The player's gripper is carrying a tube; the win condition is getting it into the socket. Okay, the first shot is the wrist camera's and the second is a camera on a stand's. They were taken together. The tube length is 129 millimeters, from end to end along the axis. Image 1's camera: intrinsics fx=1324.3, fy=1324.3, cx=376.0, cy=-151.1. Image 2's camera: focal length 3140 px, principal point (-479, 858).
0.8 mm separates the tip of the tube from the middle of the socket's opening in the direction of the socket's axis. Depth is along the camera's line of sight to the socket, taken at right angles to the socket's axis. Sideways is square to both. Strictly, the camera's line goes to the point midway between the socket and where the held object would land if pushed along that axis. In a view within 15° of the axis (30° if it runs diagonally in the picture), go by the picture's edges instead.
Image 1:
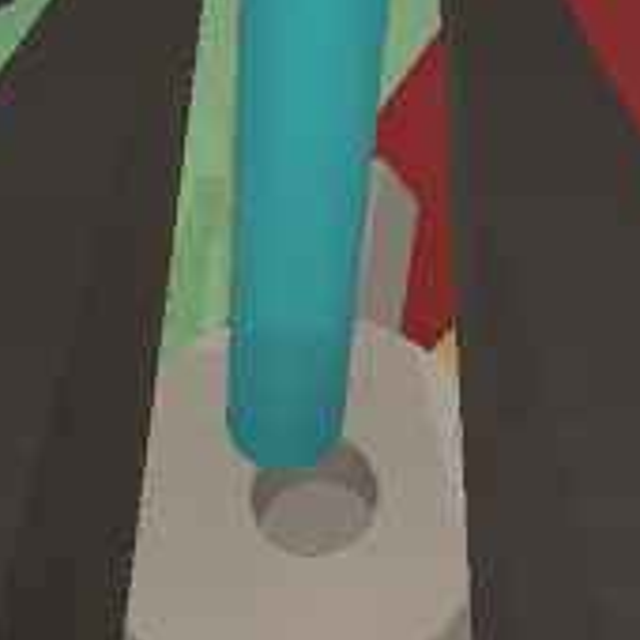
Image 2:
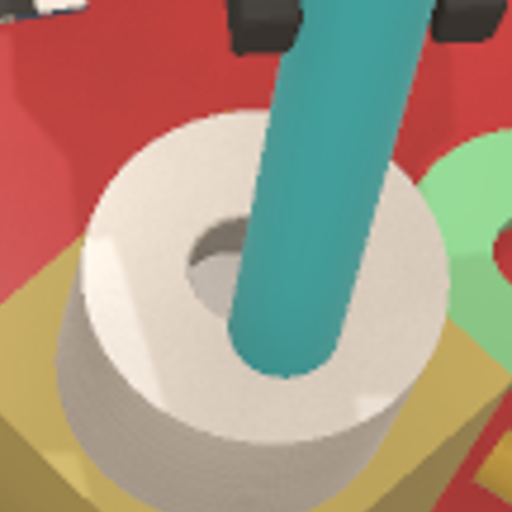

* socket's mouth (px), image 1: (314, 489)
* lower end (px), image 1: (285, 416)
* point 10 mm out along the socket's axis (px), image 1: (311, 442)
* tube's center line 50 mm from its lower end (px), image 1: (304, 142)
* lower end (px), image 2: (284, 326)
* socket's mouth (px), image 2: (246, 268)
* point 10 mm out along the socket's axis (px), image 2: (259, 235)
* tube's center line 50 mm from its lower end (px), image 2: (325, 157)
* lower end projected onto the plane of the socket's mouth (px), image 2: (283, 329)
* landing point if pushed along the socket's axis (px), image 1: (285, 420)

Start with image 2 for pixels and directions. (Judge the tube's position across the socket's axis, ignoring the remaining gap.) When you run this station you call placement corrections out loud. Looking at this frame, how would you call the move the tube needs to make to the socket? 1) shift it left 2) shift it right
1

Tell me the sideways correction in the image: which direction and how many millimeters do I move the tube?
Left, 7.9 mm

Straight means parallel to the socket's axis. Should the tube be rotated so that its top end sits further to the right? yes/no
yes

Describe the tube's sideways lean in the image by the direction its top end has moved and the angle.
Left, 5°

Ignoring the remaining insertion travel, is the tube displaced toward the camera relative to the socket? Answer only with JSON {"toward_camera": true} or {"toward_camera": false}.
{"toward_camera": true}

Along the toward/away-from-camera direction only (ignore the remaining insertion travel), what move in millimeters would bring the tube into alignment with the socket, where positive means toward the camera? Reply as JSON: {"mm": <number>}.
{"mm": -6.7}

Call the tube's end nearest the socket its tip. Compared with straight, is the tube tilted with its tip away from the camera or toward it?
It's tilted with its tip away from the camera.

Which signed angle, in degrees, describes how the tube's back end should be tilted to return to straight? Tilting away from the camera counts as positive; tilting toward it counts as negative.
+2°
